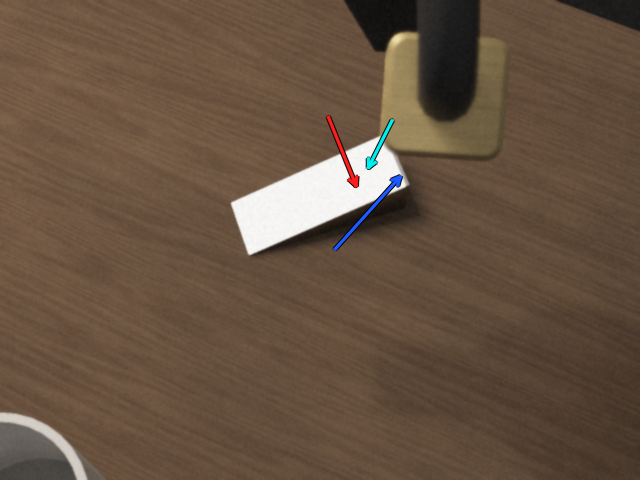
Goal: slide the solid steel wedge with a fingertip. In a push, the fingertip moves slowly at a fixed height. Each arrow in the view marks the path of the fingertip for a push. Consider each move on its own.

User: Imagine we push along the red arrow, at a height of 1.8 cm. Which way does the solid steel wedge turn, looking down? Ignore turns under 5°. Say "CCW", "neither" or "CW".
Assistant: CW

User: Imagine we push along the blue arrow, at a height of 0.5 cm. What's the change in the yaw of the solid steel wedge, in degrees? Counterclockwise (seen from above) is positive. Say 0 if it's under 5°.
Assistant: 21
